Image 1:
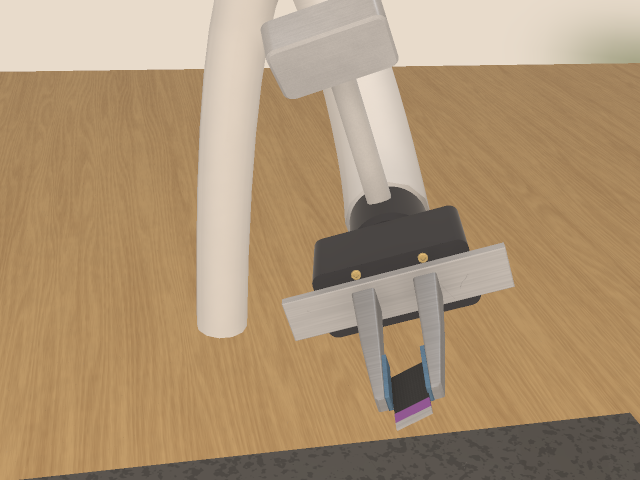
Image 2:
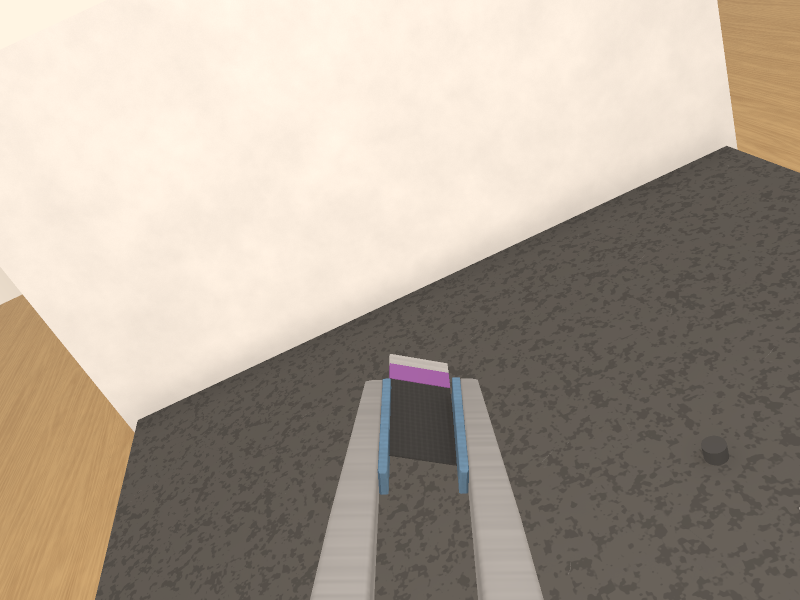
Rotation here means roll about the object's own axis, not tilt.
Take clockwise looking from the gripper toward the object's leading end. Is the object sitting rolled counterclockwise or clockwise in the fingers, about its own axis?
clockwise
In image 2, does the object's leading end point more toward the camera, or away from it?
away
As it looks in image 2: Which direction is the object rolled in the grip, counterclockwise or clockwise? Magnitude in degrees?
15° clockwise
